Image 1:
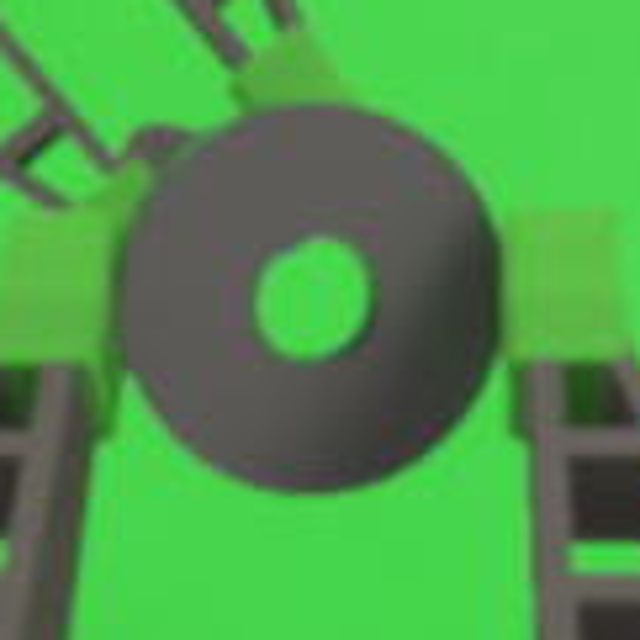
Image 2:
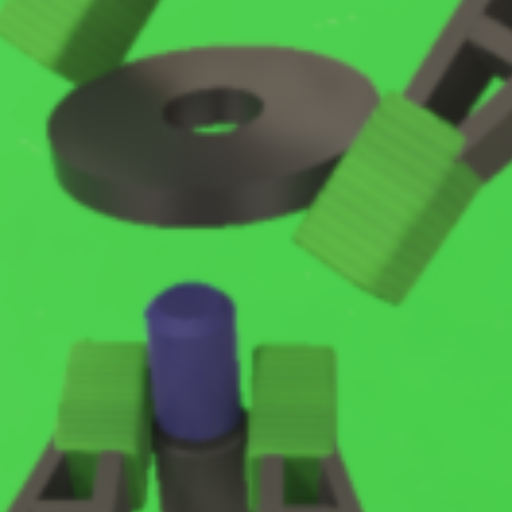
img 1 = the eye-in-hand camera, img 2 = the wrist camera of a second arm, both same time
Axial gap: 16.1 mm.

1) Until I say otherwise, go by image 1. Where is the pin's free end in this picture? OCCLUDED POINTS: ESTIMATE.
[272, 208]
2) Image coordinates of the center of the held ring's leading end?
[308, 296]
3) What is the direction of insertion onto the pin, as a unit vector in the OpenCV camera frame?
[-0.21, -0.13, 0.97]
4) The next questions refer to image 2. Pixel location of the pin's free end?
[189, 299]
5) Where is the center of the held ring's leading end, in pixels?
[216, 148]
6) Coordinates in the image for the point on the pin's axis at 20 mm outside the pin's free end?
[174, 143]
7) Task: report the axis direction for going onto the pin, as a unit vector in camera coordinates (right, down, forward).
[0.05, 0.77, 0.64]
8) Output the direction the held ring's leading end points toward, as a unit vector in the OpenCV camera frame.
[0.07, 0.79, 0.61]
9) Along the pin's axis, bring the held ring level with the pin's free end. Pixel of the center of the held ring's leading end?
[225, 270]
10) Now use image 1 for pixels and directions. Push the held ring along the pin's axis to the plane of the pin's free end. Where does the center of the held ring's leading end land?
[280, 277]
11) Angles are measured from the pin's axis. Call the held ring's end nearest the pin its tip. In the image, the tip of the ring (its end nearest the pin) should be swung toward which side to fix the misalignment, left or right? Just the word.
right
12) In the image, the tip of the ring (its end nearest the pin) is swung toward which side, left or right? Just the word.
left
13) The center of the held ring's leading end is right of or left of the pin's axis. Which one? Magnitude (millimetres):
0.8 mm right
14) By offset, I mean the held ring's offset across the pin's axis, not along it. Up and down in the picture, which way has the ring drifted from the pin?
Down
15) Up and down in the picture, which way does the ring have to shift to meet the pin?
Up
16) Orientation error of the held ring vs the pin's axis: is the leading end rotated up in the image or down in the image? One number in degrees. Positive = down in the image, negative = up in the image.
0
